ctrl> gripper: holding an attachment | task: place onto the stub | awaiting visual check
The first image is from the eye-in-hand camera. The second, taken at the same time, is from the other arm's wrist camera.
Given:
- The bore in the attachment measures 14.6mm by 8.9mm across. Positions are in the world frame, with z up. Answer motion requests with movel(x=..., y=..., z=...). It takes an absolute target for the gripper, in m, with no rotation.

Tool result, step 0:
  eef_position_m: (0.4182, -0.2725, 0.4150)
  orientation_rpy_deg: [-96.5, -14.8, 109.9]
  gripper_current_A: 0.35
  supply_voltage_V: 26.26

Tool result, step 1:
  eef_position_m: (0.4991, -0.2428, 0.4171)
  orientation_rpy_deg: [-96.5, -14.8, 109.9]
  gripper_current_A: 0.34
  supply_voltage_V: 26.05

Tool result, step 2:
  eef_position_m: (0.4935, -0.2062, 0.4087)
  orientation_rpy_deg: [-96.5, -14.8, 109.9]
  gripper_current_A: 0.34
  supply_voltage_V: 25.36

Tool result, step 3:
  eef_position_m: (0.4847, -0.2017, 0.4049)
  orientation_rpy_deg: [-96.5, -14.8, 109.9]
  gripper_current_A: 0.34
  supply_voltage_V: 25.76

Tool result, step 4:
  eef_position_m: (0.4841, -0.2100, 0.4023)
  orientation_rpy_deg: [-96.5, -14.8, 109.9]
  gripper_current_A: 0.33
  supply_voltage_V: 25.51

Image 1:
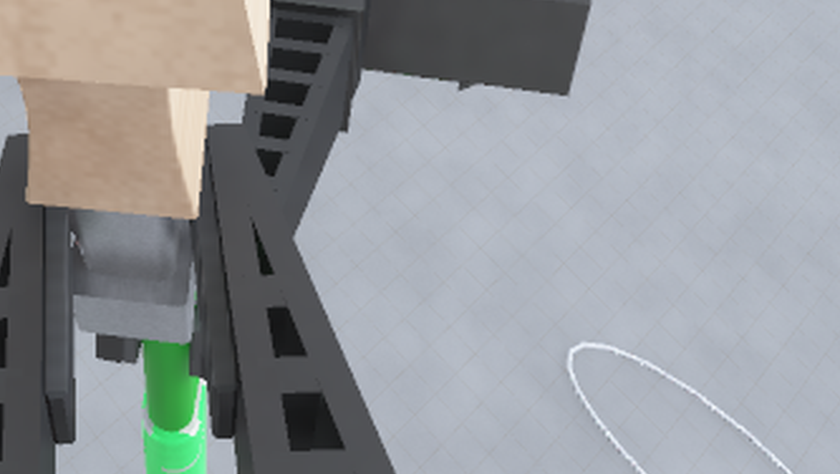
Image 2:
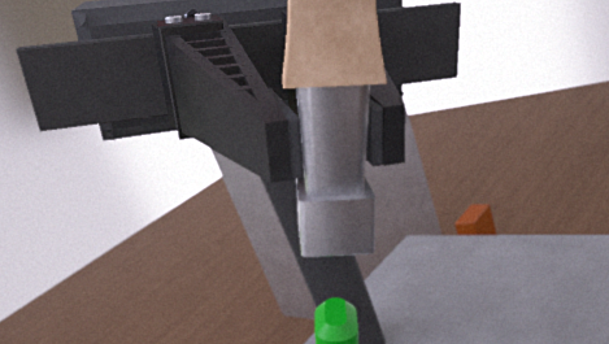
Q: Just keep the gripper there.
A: movel(x=0.4841, y=-0.2100, z=0.4023)
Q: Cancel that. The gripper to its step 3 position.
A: movel(x=0.4847, y=-0.2017, z=0.4049)
